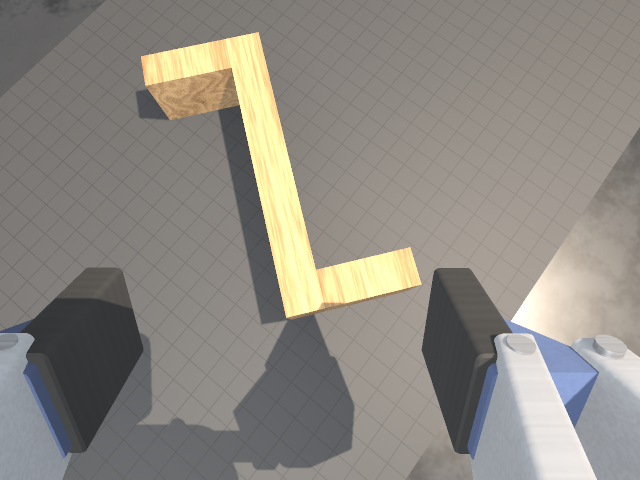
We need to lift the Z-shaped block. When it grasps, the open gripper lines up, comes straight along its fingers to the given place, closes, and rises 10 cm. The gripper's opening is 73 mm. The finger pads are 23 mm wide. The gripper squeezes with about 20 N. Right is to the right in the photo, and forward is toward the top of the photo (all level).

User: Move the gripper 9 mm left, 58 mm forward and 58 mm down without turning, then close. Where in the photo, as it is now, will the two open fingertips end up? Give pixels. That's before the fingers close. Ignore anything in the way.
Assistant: (190, 179) and (360, 179)

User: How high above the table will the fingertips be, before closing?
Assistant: 20 mm

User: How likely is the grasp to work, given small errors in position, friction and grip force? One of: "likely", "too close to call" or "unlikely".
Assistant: likely
